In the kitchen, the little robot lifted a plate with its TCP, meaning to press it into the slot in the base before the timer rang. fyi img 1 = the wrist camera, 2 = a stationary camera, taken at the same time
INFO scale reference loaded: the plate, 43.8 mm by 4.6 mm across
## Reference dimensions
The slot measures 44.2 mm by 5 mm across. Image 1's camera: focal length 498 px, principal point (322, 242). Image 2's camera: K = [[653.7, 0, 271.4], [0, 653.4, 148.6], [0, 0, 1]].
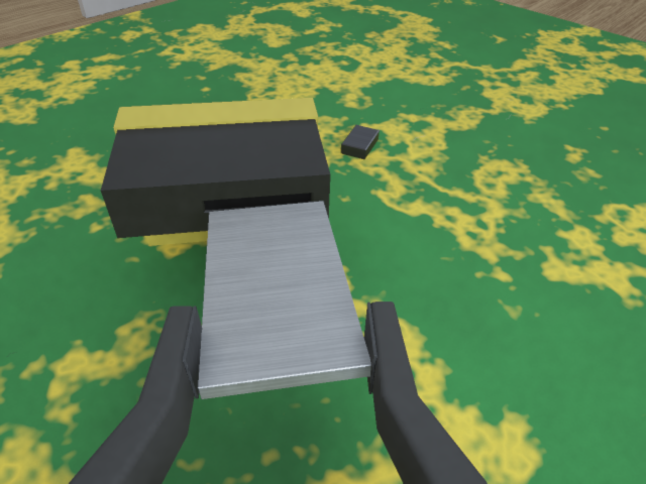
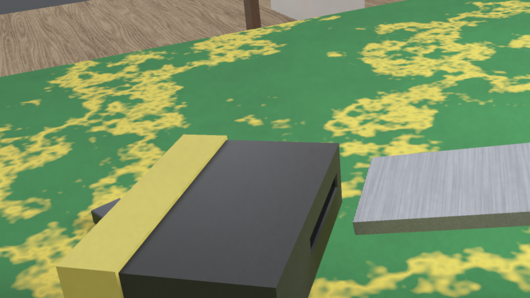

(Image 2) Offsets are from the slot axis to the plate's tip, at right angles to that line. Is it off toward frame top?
Yes

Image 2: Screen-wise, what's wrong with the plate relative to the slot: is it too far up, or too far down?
It's too far up on the screen.

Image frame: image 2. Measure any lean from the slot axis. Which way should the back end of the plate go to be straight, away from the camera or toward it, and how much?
Away from the camera, 4 degrees.

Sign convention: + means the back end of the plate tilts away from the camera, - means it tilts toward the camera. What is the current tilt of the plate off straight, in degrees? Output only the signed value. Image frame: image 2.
-4

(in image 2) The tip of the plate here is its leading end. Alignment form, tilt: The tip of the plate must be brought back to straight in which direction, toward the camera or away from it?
The tip must be brought back 4° toward the camera.

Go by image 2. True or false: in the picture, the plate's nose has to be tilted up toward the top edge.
True

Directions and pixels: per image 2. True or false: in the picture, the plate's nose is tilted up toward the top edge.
False

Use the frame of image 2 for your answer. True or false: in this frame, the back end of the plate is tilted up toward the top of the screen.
True
